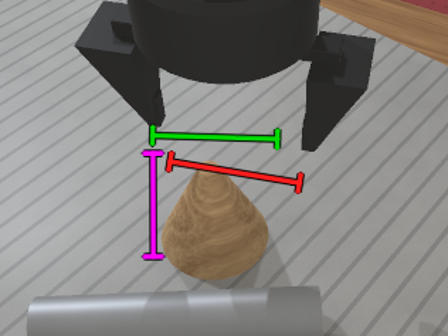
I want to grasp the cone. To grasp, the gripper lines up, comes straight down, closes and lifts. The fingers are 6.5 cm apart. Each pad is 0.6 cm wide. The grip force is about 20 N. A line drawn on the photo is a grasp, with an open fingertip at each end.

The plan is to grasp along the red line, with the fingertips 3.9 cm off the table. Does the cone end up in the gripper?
No.
